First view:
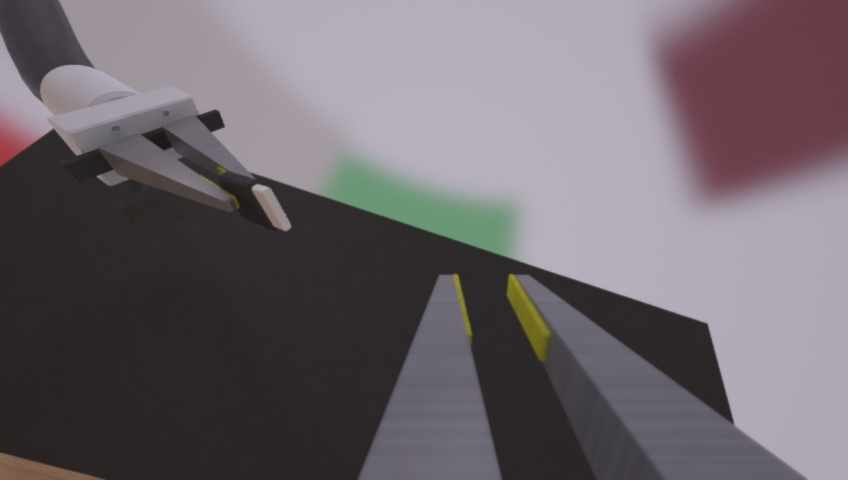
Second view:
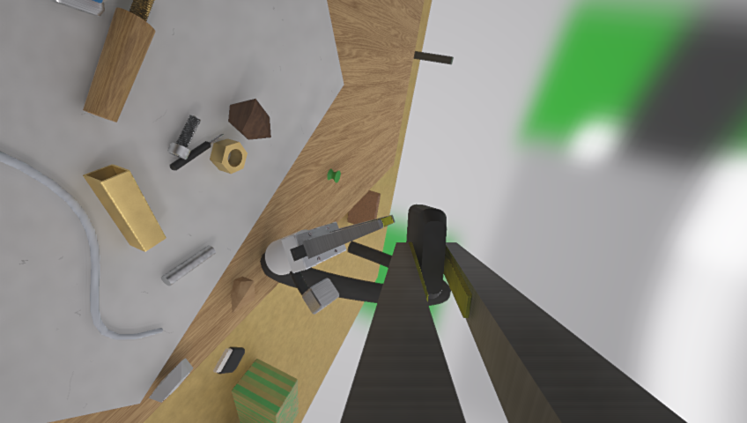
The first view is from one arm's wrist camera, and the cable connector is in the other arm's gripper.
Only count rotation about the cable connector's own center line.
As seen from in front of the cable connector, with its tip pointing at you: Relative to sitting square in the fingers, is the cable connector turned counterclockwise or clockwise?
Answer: counterclockwise

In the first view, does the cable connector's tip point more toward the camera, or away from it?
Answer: toward
